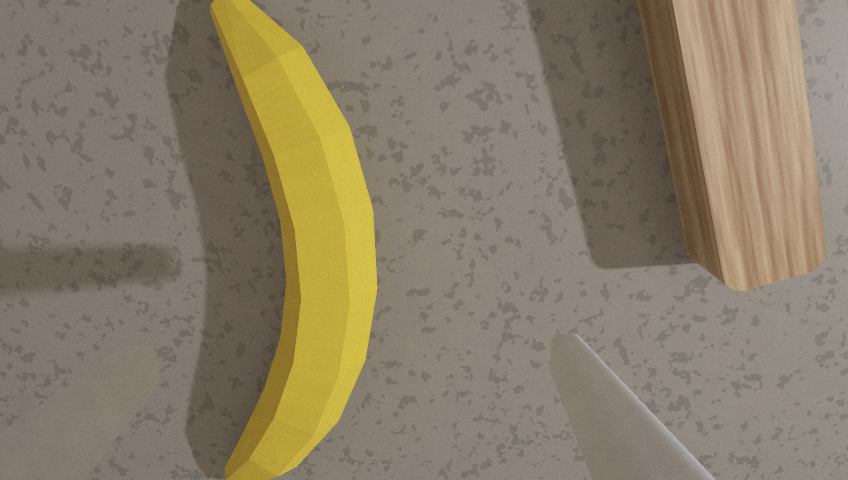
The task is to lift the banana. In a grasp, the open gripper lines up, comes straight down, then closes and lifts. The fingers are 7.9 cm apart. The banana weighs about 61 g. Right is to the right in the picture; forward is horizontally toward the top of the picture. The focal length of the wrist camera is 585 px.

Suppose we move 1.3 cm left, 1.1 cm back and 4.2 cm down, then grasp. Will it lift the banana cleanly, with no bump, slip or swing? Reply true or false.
false

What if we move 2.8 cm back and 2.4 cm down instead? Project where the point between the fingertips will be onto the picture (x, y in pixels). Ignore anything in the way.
[367, 411]

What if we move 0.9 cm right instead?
[397, 359]

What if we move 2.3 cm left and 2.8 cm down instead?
[271, 303]

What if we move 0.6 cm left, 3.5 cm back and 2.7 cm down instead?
[348, 426]

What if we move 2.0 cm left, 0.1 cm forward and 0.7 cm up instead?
[242, 372]

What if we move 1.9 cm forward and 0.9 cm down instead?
[354, 255]

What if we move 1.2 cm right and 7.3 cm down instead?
[415, 247]

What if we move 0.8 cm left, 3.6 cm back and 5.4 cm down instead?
[350, 377]
